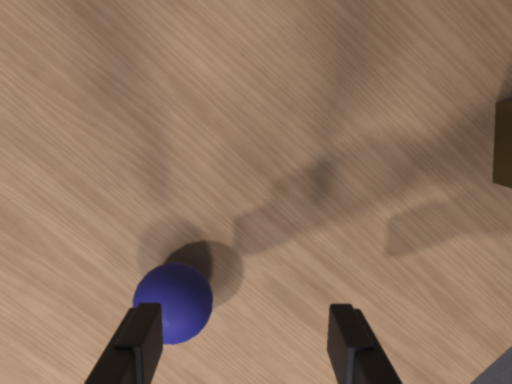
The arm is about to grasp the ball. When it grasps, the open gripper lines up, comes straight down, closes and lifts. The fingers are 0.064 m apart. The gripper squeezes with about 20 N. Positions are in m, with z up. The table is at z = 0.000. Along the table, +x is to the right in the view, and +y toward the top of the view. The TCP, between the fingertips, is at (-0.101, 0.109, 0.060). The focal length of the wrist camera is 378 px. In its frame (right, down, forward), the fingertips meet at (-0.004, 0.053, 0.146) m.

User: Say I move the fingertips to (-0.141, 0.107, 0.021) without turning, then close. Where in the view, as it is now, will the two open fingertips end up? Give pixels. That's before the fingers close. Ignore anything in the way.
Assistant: (98, 286) and (230, 287)

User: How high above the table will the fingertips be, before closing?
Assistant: 0.021 m

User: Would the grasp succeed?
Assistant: Yes.

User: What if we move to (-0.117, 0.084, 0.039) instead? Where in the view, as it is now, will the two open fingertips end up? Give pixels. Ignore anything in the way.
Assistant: (140, 351) and (281, 351)
